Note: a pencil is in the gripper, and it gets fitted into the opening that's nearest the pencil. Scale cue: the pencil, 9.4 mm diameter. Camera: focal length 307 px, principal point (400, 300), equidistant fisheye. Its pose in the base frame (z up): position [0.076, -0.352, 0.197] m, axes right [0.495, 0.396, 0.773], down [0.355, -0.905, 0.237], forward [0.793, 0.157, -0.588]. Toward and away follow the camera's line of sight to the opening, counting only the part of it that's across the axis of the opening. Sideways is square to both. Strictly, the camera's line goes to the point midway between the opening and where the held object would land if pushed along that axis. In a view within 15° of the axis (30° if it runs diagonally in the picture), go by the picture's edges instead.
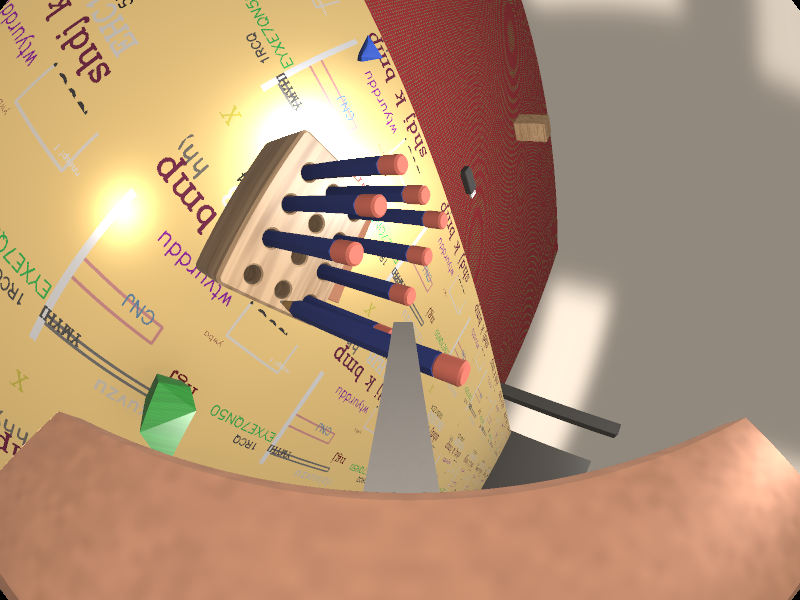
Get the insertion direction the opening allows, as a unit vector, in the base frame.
[0.00, 0.00, -1.00]
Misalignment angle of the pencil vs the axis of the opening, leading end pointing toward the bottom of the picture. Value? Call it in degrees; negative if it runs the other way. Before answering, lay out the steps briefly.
Leading end at (280, 301)
50 mm back along its center line: (338, 326)
If it were straight, that would be at (336, 328)
The difference has a component of 3.3 px toward the top of the picture
At about 2.24 px/mm, that's 3.3 / 2.24 = 1.5 mm
Its back end leans asin(1.5 / 50) = 2° that way, so its leading end points toward the bottom of the picture
Answer: 2
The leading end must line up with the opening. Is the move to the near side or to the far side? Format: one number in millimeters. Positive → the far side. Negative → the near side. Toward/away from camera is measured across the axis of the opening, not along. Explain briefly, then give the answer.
Leading end at (280, 301), opening at (283, 290)
Gap along the axis ≈ 3.2 mm
Pushed straight in, it lands at (277, 300)
Its miss has a component of 0.9 px to the near side
Scale that way ≈ 1.45 px/mm
Offset = 0.9 / 1.45 = 0.6 mm
Answer: 0.6
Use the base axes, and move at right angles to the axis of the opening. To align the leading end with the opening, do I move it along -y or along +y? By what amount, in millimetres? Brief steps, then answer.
Move toward the bottom of the picture ≈ -6.4 mm, along [0.02, -1.00, 0.00]
Move to the far side ≈ 0.6 mm, along [1.00, 0.02, 0.00]
y: -6.4 × -1.0 + 0.6 × 0.02 = 6.4 mm
Answer: +y, 6.4 mm
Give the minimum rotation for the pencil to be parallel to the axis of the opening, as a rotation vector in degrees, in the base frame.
[2, -1, 0]
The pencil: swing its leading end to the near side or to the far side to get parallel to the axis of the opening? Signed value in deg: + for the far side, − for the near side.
1
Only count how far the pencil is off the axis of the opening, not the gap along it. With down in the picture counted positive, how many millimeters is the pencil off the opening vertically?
6.4 mm
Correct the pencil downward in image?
No
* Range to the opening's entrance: 18.0 cm
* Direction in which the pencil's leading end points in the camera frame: [-0.79, -0.22, 0.57]
